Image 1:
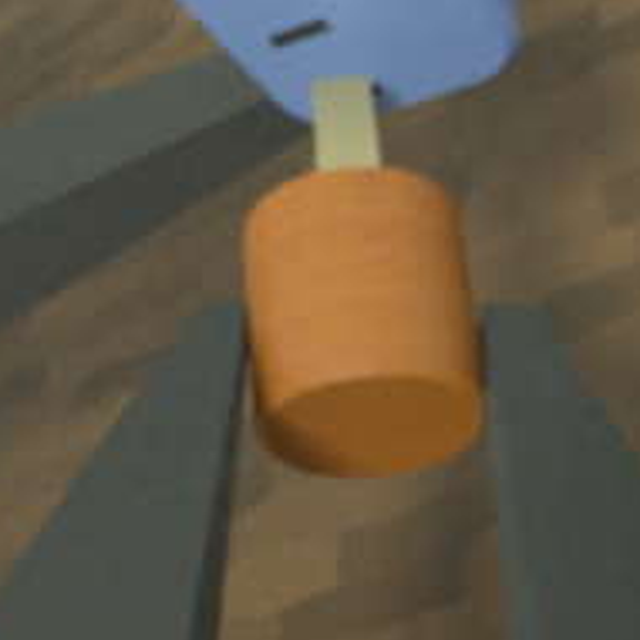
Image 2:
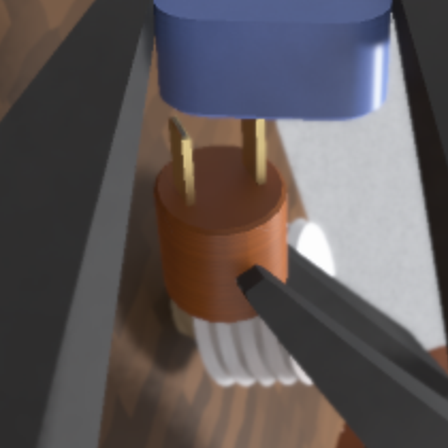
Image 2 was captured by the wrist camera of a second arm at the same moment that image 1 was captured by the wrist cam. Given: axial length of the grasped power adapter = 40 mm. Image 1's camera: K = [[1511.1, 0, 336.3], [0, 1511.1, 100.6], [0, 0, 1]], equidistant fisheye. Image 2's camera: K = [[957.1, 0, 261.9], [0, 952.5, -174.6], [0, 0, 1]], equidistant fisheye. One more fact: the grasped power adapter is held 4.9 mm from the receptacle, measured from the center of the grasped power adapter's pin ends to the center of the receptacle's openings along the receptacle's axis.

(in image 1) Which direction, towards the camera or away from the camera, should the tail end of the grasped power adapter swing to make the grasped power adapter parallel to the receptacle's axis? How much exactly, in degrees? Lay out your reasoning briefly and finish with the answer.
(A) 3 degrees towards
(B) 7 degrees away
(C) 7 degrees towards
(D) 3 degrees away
If it were straight, the grasped power adapter would be seen about 53° from end-on
It's seen about 50° from end-on
Its tail end leans 53 - 50 = 3° towards the camera, so its tip points away from the camera
So: D
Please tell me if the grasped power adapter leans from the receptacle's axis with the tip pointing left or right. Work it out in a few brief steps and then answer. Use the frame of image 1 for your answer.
Tip at (340, 117)
30 mm back along its center line: (364, 343)
If it were straight, that would be at (335, 351)
The difference has a component of 28.5 px right
At about 9.87 px/mm, that's 28.5 / 9.87 = 2.9 mm
Its tail end leans asin(2.9 / 30) = 6° that way, so its tip points left
So: left
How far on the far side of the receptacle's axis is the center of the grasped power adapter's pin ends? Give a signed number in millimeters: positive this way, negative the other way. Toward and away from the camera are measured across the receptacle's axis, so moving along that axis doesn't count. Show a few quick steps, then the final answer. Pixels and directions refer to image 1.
Image 1: tip at (340, 117), receptacle at (328, 65)
Image 2: tip at (216, 116), receptacle at (237, 90)
Let g be the gap along the axis, d the offset away from image 1's camera, and s the offset to the right in image 1
s ≈ 1.6 mm
In image 1 it looks 5.8 mm out along the axis: 0.77 g + 0.63 d = 5.8
In image 2 it looks -3.5 mm across the axis (right is positive): -0.91 d - 0.41 s = -3.5
Solving: g = 5.0 mm, d = 3.1 mm
So: 3.1
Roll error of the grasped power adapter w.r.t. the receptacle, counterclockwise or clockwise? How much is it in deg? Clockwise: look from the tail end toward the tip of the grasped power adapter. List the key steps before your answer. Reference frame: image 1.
Across its tip, its midline runs from (313, 119) to (368, 115)
Matched to the receptacle, that would run from (316, 127) to (365, 107)
So it's rolled about 29° clockwise
So: 29 degrees clockwise
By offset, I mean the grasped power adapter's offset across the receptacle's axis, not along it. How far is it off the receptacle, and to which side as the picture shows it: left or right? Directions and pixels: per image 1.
1.6 mm to the right
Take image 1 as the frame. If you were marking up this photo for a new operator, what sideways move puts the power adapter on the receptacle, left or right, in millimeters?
Left, 1.6 mm
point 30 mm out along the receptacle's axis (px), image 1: (321, 294)
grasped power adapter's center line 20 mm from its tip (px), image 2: (220, 204)
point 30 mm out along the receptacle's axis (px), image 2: (240, 235)
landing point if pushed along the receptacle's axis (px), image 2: (215, 90)
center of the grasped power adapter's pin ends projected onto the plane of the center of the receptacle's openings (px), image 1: (341, 83)
